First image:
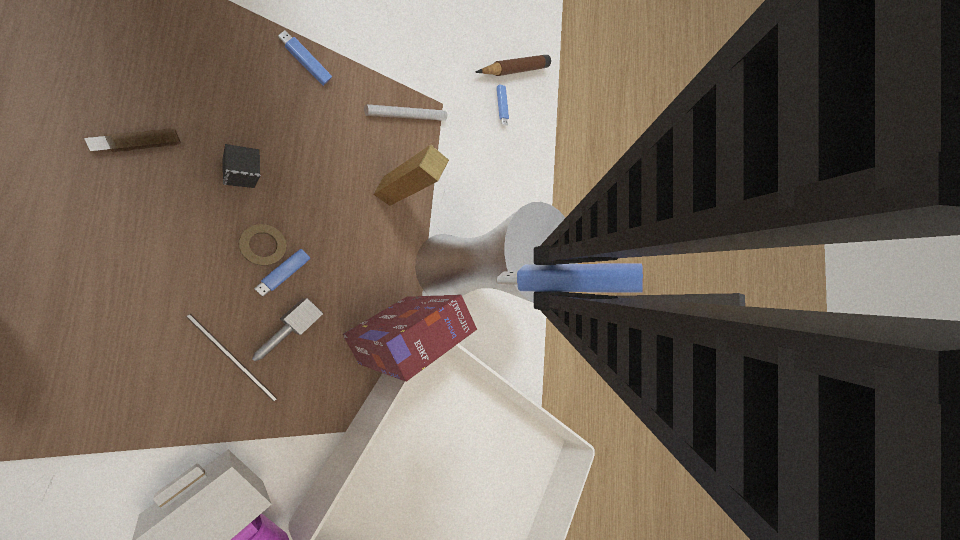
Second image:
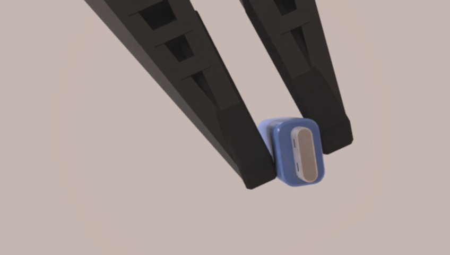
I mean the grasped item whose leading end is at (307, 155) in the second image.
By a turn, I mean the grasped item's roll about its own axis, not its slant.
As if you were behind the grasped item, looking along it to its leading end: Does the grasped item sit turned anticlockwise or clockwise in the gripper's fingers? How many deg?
16° anticlockwise

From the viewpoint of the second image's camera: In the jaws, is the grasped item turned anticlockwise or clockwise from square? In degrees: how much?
16° clockwise

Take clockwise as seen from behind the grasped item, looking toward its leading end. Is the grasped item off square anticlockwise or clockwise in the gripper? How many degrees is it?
16° anticlockwise

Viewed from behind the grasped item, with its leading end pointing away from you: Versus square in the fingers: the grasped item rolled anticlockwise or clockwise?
anticlockwise
